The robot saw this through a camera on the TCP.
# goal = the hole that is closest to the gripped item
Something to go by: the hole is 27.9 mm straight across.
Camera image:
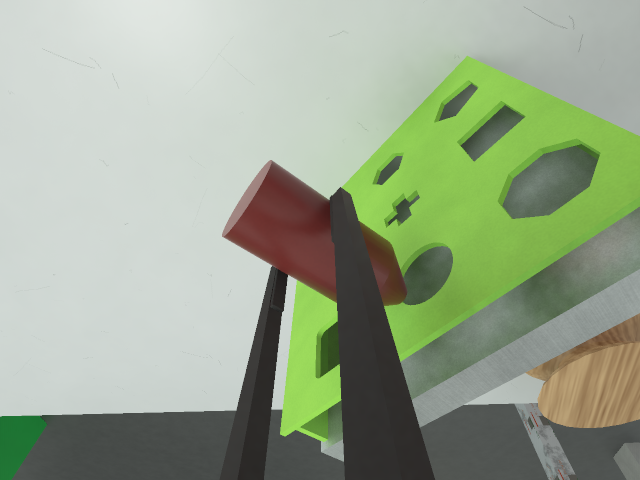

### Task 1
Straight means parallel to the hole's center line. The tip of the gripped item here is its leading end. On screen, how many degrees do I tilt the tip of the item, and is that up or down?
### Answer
2°, down

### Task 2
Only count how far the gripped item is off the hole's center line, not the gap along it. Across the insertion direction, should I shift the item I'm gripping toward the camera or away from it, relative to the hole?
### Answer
I should shift it away from the camera.

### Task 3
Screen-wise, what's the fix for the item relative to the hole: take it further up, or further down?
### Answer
Take it further up on the screen.

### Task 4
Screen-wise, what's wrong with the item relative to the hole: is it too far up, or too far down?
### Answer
It's too far down on the screen.
